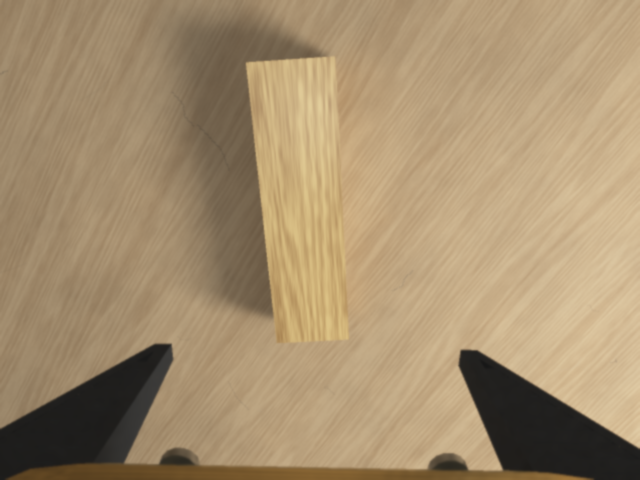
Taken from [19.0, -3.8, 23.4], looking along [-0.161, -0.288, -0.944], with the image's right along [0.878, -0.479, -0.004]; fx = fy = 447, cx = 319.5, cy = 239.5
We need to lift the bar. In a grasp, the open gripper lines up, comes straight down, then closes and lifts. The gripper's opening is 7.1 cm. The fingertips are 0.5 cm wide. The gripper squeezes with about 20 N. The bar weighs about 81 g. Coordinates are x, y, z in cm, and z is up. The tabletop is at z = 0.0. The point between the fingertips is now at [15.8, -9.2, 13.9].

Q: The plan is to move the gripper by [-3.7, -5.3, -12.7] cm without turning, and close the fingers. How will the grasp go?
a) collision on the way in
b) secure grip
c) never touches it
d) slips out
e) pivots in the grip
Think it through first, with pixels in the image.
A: Open fingertips: [242, 322] and [369, 324]
Their height above the table: 1.2 cm
Way in: clear.
The fingers overlap it by 1.2 cm from their tips.
Width at the pads: 3.9 cm
Once gripped, the pads press on it head-on.
Weight: about 81 g
Center of mass: [303, 208], 6.7 cm horizontally from the middle of where it's gripped
The pads can hold that.
Answer: b

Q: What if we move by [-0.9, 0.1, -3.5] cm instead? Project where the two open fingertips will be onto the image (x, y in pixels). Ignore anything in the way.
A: [181, 298] and [401, 302]

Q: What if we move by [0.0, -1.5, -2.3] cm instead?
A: [224, 346] and [456, 351]

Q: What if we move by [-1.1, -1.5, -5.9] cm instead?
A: [219, 305] and [403, 309]

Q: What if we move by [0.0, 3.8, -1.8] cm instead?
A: [111, 202] and [382, 208]
